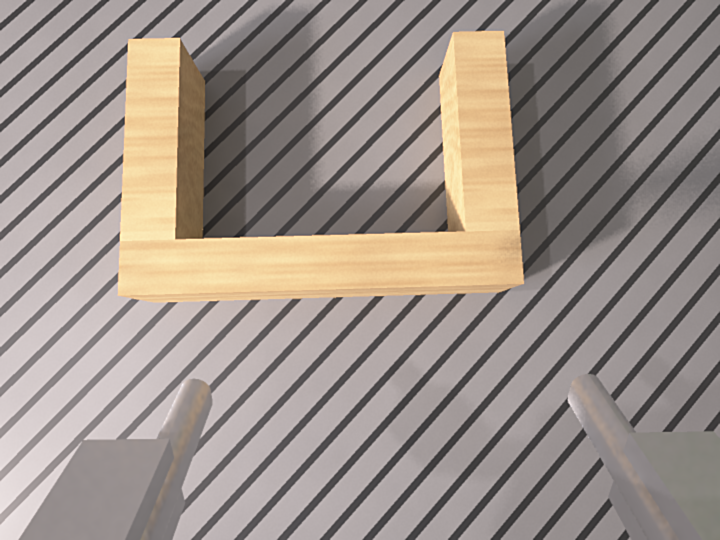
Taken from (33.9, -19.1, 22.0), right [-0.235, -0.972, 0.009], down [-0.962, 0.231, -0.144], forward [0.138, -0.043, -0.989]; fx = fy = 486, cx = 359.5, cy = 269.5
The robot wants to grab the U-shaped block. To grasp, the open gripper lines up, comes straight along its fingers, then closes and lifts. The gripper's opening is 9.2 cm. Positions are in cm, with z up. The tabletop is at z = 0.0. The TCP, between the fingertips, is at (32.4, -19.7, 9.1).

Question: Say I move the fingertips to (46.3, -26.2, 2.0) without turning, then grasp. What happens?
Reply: It's held firmly, and lifts cleanly.
